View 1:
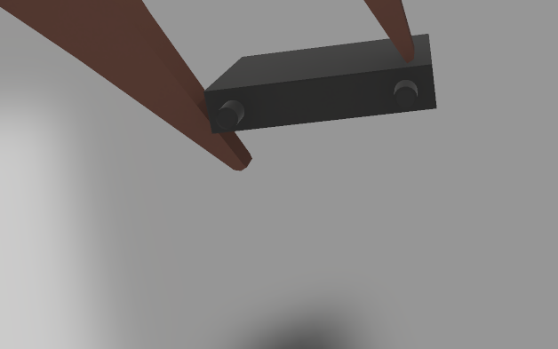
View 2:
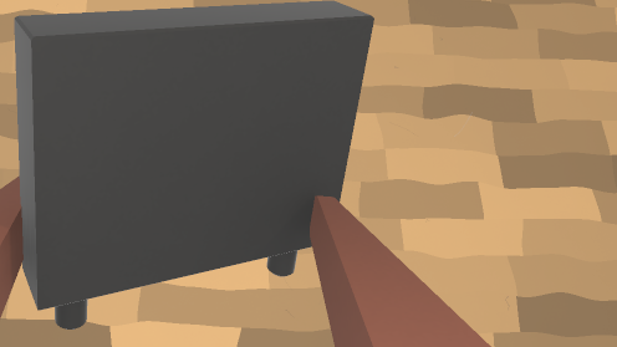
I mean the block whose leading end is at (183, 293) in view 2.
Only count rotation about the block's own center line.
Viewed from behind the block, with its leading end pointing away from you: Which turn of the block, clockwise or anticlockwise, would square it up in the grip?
clockwise
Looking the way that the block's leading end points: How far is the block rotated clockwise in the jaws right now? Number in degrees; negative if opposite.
-27
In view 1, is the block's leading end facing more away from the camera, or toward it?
toward
